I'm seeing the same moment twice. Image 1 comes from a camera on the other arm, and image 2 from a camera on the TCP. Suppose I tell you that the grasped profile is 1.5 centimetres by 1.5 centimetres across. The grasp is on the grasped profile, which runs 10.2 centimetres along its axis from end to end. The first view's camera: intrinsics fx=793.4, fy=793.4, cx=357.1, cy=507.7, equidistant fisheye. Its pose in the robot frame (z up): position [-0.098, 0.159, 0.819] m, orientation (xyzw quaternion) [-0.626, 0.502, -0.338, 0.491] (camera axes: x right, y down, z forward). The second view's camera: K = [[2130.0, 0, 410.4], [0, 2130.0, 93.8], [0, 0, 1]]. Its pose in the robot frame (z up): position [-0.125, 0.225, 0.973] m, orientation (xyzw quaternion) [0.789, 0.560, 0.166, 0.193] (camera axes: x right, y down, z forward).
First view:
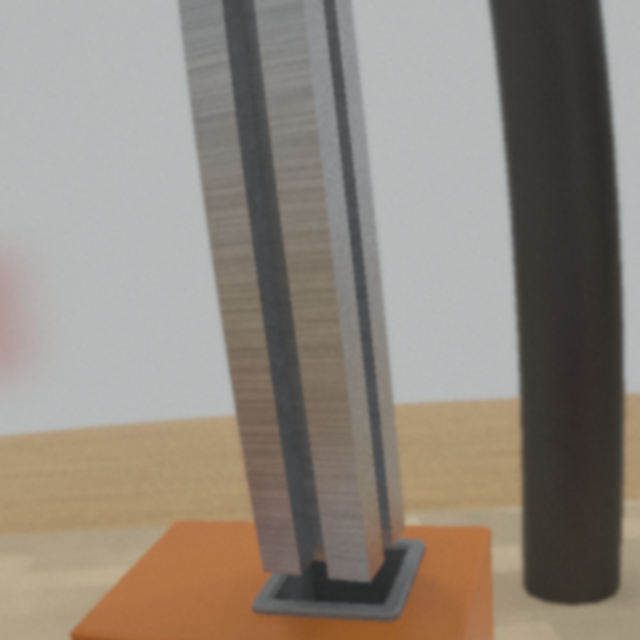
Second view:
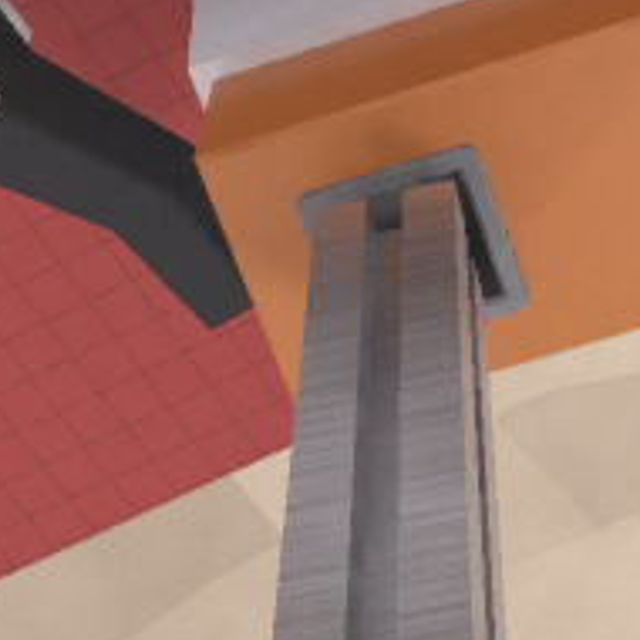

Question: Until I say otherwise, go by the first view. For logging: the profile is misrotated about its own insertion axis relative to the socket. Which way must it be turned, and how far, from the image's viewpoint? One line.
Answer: counterclockwise 6 degrees

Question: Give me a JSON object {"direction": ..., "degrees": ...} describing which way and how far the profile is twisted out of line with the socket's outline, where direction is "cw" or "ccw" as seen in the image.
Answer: {"direction": "cw", "degrees": 6}

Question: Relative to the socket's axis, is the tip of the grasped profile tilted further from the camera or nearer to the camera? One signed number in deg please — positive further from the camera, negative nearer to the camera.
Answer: 0

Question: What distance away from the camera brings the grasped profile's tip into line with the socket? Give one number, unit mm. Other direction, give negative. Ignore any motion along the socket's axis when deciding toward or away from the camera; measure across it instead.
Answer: +2.7

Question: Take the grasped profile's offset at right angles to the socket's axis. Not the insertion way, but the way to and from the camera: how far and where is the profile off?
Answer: 2.7 mm too close to the camera

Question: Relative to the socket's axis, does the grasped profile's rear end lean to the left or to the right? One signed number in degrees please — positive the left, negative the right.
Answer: 0

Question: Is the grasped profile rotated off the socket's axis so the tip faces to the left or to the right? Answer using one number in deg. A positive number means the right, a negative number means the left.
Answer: 0
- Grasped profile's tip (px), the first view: (336, 549)
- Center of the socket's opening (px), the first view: (341, 570)
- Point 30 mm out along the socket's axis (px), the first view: (314, 365)
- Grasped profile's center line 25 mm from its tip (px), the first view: (313, 371)
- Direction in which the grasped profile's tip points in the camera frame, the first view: [0.10, 0.90, 0.42]
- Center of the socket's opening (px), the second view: (413, 256)
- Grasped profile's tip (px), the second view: (400, 256)
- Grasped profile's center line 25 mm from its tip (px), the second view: (399, 370)
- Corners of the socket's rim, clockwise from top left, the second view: (321, 214), (459, 172), (504, 296), (369, 337)
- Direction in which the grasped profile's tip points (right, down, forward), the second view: [0.00, -0.37, 0.93]
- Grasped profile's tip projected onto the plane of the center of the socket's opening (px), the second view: (401, 237)
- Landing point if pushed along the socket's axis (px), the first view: (340, 580)
